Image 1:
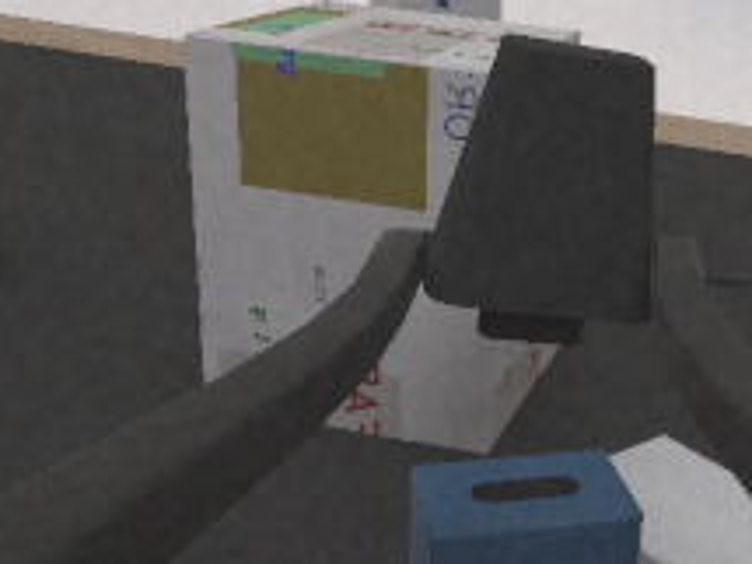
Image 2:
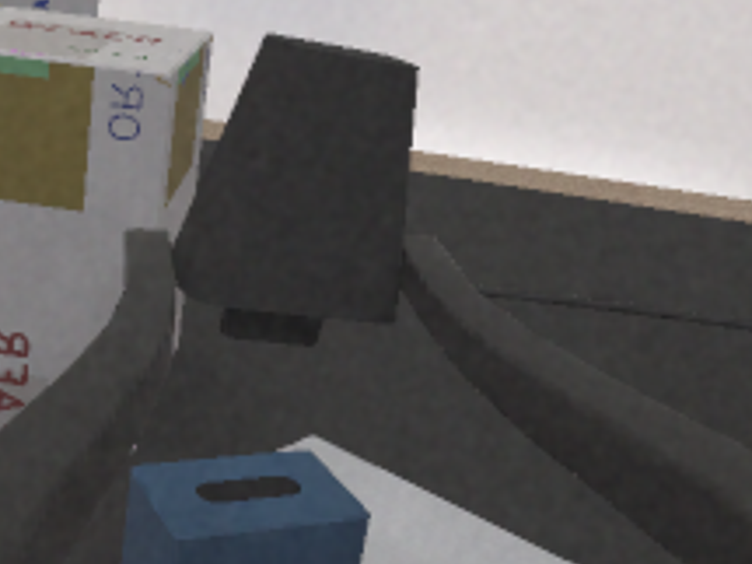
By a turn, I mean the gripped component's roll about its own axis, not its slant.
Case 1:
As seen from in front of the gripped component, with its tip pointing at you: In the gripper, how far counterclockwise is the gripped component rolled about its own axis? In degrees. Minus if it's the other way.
-13
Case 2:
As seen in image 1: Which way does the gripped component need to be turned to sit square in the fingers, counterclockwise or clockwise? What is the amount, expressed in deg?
13 degrees clockwise
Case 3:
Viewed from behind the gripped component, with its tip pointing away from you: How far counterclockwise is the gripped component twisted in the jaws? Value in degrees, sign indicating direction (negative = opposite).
13
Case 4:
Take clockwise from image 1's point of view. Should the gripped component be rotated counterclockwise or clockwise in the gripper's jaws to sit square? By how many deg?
13 degrees clockwise
